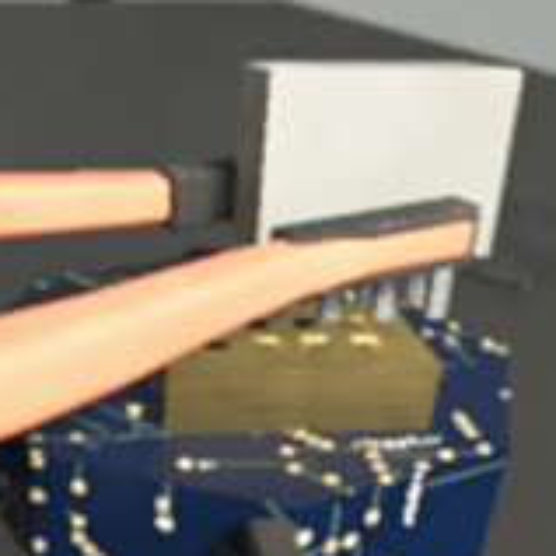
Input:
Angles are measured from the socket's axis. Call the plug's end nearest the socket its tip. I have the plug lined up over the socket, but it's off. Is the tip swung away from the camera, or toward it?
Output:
Toward the camera.
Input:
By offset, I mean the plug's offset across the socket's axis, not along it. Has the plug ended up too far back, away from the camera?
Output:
No
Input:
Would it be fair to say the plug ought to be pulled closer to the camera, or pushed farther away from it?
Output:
pushed
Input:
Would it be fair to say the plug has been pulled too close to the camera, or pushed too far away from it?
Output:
pulled
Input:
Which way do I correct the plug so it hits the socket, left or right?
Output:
left
